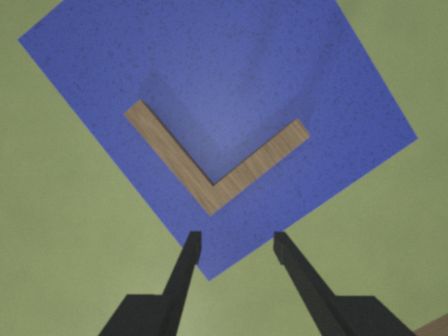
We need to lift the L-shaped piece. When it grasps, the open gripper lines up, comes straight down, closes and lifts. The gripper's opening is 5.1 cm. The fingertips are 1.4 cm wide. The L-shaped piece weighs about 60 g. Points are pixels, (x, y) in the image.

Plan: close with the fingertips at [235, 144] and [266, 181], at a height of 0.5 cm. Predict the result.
It's held firmly, and lifts cleanly.
